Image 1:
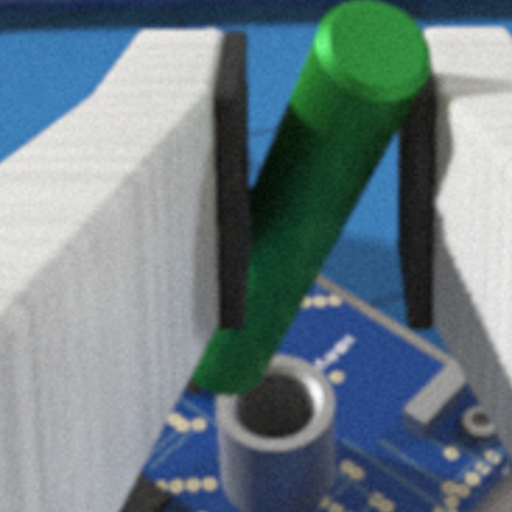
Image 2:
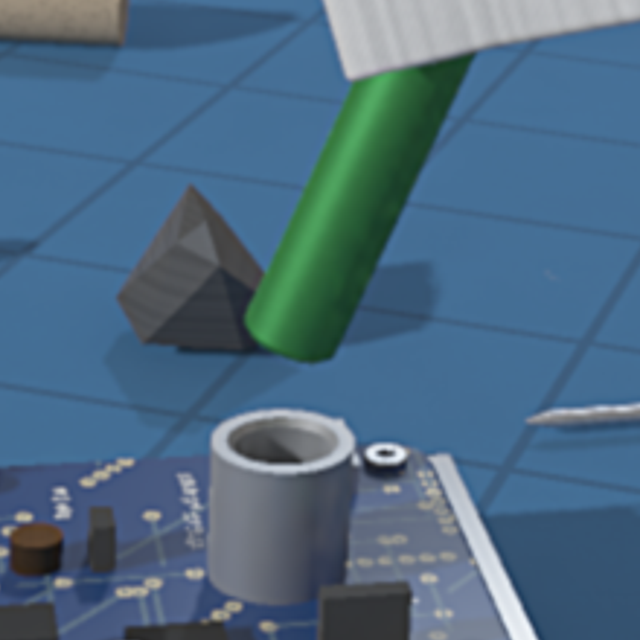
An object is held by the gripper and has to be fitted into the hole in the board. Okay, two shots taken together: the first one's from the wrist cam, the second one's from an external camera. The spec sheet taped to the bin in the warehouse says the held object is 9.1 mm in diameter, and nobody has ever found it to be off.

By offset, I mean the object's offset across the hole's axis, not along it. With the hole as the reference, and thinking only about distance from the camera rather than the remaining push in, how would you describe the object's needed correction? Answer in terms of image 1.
Further from the camera
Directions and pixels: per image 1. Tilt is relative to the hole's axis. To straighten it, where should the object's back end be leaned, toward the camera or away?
It should be leaned away from the camera.
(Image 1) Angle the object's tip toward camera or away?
toward
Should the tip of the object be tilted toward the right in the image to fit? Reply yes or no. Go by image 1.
yes
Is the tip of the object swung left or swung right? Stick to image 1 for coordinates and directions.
It's swung left.
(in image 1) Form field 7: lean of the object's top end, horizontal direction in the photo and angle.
Right, 12°
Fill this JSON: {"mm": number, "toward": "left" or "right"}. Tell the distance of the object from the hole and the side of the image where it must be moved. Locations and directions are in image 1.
{"mm": 5.4, "toward": "right"}
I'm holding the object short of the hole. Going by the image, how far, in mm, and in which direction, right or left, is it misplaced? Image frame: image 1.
5.4 mm, left
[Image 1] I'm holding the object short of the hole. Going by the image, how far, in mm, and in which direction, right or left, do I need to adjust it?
5.4 mm, right
